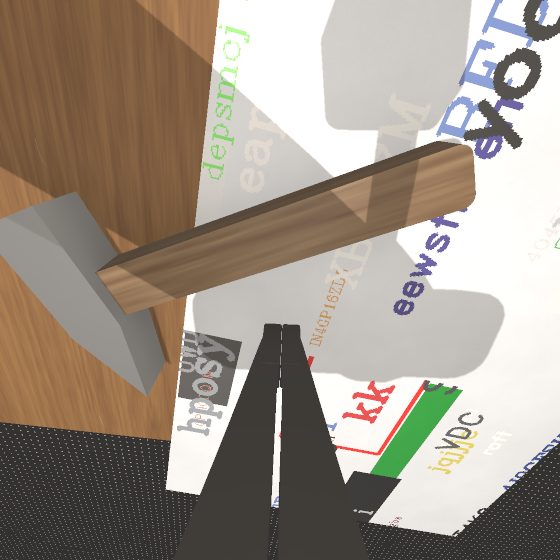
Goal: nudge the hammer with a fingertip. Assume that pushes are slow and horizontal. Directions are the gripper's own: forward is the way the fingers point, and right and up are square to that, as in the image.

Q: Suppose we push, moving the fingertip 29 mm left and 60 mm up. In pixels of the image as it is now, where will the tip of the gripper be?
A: [224, 233]

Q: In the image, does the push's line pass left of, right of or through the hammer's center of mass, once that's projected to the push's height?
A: Right of it

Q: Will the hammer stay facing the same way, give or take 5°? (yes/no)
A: no
